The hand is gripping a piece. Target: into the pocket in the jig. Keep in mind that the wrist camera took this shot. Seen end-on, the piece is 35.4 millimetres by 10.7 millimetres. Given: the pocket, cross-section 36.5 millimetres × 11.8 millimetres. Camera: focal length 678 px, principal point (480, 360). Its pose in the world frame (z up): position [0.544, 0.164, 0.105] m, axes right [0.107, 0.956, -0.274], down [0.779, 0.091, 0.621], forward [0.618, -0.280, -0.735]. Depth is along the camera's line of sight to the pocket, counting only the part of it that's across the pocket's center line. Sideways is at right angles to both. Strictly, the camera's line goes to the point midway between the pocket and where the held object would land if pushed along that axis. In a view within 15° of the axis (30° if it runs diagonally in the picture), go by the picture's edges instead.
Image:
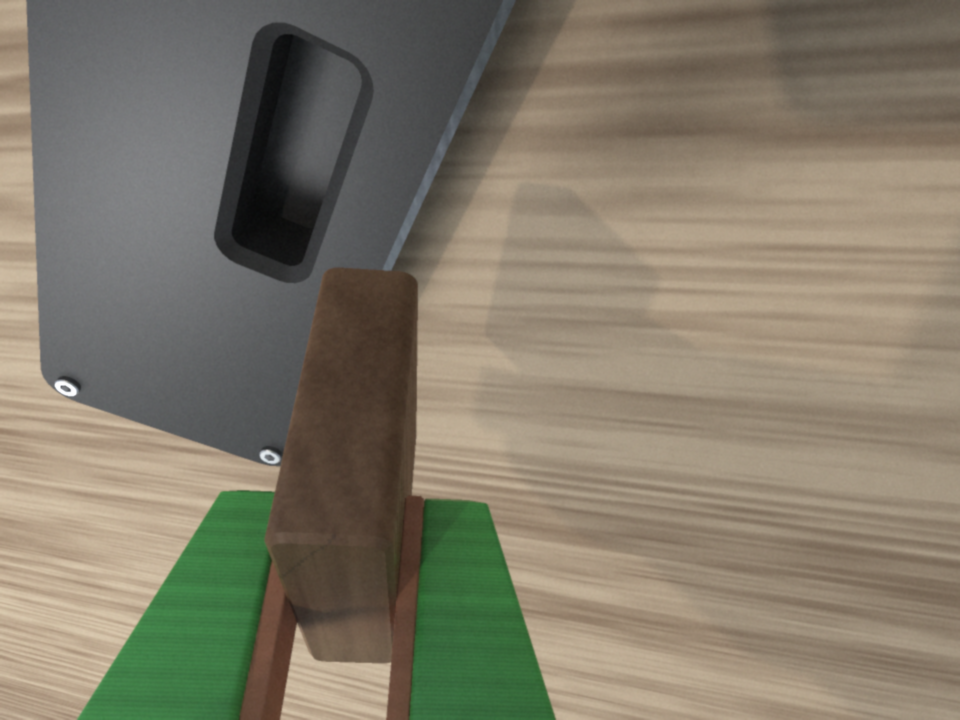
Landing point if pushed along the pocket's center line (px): (408, 259)
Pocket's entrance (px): (285, 172)
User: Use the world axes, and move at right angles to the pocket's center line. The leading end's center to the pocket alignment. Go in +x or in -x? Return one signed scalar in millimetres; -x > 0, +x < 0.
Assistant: +15.7
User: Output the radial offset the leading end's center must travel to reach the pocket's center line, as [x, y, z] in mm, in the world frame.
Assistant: [-15.7, -14.4, 3.9]
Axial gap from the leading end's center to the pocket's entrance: 23.0 mm
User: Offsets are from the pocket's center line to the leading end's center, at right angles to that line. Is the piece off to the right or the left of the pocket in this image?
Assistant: The right
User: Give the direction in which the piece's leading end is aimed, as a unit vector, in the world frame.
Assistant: [-0.22, -0.24, -0.95]
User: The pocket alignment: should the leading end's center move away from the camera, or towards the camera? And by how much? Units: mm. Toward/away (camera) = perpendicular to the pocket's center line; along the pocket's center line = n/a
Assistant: 5.0 mm towards
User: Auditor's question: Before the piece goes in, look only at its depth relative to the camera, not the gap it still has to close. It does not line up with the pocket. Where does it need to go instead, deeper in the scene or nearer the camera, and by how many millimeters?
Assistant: Nearer the camera, 5.0 mm
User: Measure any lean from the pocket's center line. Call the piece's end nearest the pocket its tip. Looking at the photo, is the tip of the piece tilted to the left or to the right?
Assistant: To the left.
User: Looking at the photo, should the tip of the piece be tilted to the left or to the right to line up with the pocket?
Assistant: To the right.
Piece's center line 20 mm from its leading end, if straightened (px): (337, 493)
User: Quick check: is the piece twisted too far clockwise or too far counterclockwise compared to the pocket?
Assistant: counterclockwise
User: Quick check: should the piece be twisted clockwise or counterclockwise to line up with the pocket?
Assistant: clockwise
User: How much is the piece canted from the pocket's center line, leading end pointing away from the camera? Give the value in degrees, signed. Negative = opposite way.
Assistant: -3.0
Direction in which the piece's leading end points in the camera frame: [0.01, -0.78, 0.63]
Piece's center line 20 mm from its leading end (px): (357, 504)
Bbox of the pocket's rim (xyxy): [227, 40, 357, 272]
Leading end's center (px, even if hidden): (376, 364)
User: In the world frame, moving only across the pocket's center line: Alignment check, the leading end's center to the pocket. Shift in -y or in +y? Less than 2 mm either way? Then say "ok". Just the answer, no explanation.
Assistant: -y
